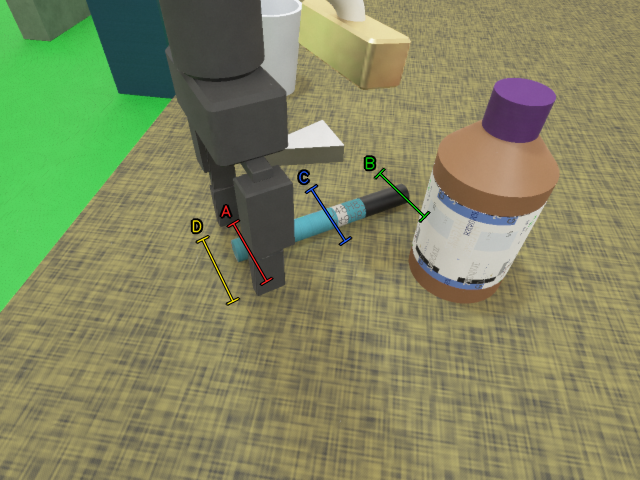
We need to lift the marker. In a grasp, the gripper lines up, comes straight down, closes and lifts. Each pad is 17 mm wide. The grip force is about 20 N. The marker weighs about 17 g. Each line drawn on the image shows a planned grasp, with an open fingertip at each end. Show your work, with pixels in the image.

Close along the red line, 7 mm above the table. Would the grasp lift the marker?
Open fingertips: [233, 223] and [266, 281]
Way in: clear.
The fingers overlap it by 9 mm from their tips.
Width at the pads: 15 mm
Once gripped, the pads press on it head-on.
Weight: about 17 g
Center of mass: [325, 220], 62 mm horizontally from the middle of where it's gripped
The pads can hold that.
Answer: Yes
